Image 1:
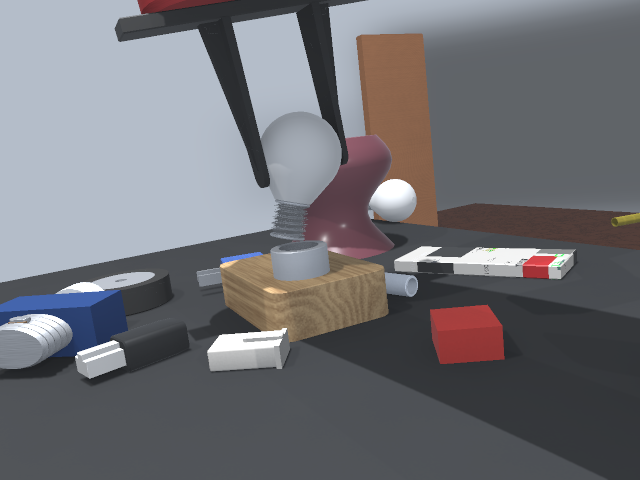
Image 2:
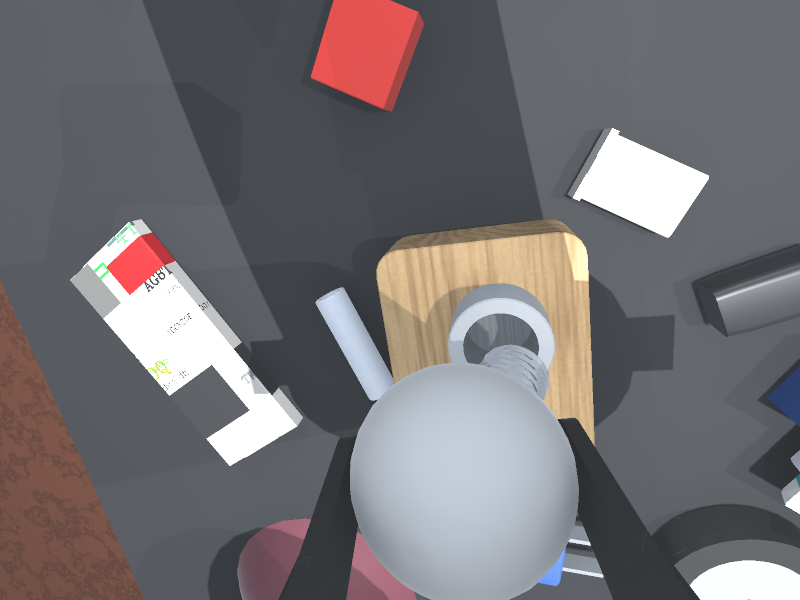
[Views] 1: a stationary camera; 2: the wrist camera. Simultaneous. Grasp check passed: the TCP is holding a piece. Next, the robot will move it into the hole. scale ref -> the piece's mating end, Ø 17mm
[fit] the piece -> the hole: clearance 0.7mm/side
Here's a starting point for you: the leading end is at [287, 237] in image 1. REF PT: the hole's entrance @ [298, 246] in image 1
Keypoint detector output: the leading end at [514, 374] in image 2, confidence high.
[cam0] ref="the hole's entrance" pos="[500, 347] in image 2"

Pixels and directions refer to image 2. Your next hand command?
Tilt the piece's tail end 17 degrees to the right, pivoting on its leading end. Shift the piece 2.8 mm to the left and 5.7 mm nearer to the camera. Then push it straight in.
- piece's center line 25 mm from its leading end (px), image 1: [295, 184]
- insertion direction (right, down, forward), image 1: [0.11, 0.98, 0.18]
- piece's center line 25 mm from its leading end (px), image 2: [484, 430]
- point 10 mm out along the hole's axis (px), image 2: [501, 365]
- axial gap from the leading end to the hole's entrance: 3.8 mm
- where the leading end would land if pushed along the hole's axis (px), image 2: [513, 367]
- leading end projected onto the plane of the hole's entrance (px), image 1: [288, 245]
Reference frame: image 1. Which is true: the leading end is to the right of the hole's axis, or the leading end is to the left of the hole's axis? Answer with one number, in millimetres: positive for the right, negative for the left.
-4.8
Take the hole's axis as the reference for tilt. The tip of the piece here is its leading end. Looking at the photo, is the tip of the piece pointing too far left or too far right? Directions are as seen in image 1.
It's pointing too far left.
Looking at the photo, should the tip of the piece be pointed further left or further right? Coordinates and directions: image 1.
It should be pointed further right.
